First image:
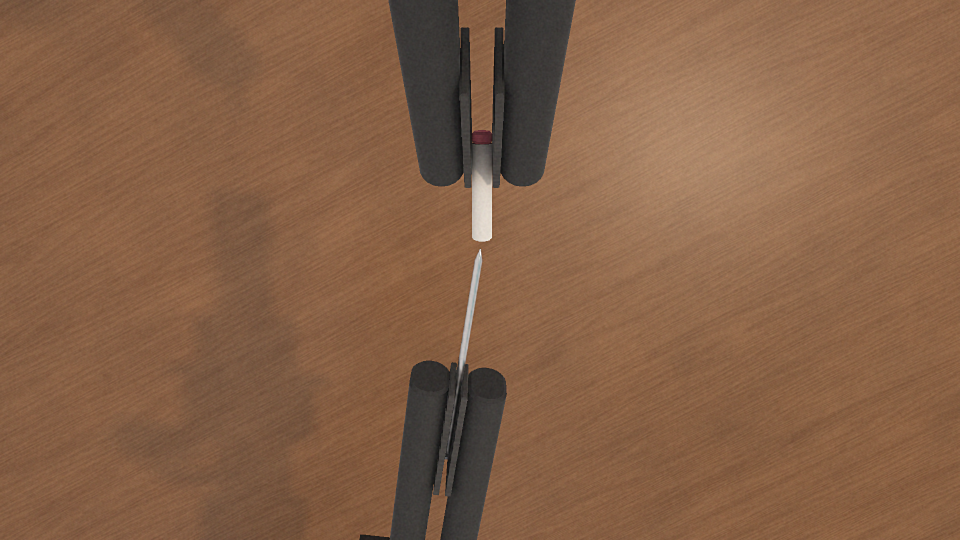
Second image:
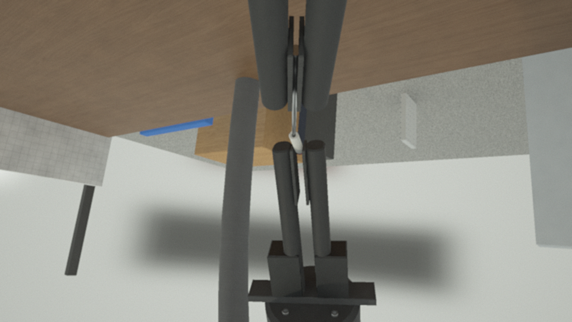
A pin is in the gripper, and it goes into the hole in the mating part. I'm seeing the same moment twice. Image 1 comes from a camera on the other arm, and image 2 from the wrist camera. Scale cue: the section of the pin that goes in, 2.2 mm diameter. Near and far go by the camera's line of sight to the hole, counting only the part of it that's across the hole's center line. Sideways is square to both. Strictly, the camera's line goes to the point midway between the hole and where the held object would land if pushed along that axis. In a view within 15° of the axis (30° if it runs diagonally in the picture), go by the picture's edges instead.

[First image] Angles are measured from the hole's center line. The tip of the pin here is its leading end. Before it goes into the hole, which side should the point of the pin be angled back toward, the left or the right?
It should be angled back toward the left.
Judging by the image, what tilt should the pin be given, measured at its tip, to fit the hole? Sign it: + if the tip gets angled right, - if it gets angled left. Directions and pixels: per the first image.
-9°
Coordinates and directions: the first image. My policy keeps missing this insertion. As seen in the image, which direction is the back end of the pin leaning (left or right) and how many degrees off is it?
Left, 9 degrees
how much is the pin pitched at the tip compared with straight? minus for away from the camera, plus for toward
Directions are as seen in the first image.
+5°
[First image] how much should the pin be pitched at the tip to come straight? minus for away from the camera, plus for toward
-5°
